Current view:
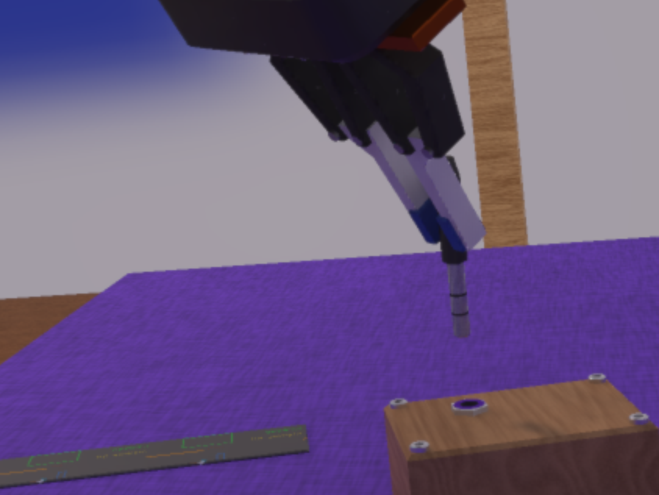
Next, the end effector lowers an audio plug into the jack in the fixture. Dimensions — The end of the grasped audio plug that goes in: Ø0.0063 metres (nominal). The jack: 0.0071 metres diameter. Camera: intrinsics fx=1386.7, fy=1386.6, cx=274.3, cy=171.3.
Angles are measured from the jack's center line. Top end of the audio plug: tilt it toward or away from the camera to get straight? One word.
away

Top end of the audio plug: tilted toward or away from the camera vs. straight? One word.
toward

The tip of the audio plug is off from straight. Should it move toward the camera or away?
toward
